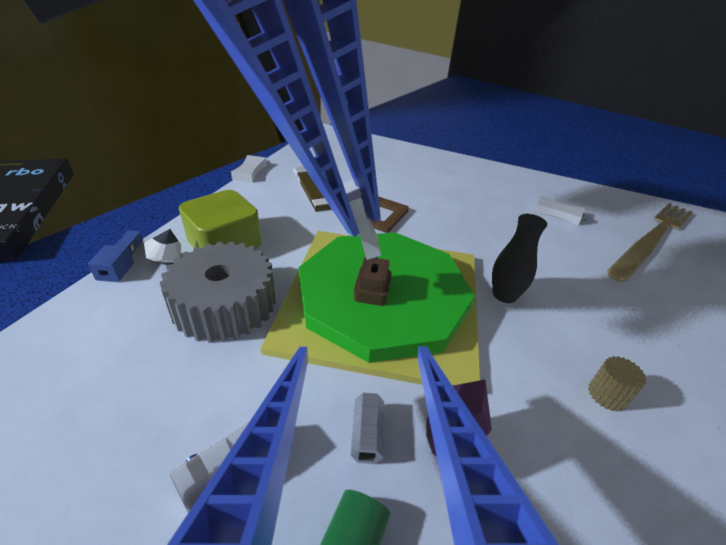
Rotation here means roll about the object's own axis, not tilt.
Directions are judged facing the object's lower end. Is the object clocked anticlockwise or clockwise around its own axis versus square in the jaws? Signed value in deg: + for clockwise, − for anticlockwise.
-31

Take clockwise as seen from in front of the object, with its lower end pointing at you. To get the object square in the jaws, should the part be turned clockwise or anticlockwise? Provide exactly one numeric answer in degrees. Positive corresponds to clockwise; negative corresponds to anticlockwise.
+31

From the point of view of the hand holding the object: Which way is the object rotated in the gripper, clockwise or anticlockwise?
clockwise
